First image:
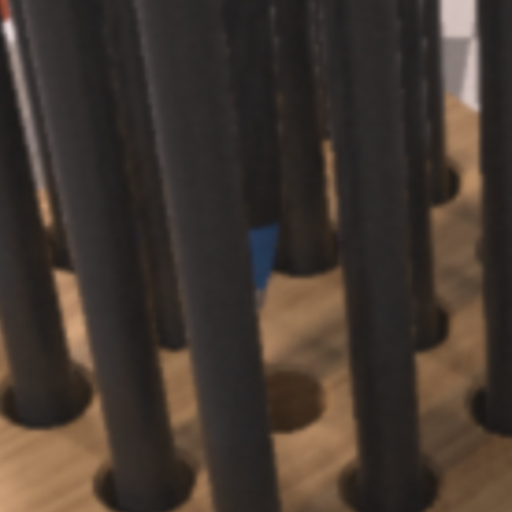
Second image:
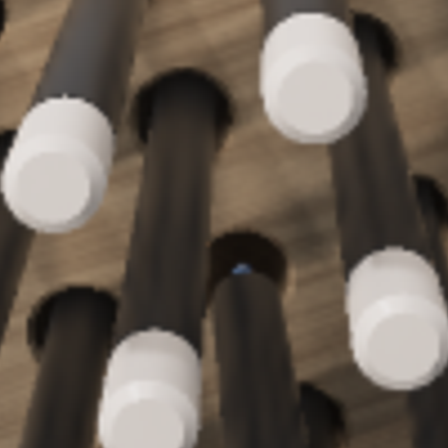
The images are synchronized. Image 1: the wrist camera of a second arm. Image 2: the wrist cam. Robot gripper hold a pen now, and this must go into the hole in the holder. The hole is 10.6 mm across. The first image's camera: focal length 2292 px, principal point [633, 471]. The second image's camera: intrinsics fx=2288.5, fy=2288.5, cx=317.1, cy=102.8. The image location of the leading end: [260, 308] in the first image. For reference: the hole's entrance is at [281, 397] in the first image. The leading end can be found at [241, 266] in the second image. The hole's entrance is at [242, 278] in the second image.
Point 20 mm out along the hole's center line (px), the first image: [267, 266]
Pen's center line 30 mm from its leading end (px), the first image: [244, 86]
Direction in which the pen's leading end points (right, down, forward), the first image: [-0.05, 0.73, 0.69]
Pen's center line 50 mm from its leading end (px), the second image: [263, 430]
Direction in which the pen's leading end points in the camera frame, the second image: [-0.07, -0.21, 0.98]
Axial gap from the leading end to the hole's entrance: 10.1 mm
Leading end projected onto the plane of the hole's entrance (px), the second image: [242, 238]
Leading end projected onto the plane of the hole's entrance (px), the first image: [268, 372]
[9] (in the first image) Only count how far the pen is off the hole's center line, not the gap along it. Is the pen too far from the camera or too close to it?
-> Too far from the camera, by 4.5 mm.
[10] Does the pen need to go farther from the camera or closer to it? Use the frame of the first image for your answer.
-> Closer to the camera, by 4.5 mm.
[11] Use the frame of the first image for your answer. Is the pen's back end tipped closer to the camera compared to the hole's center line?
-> No
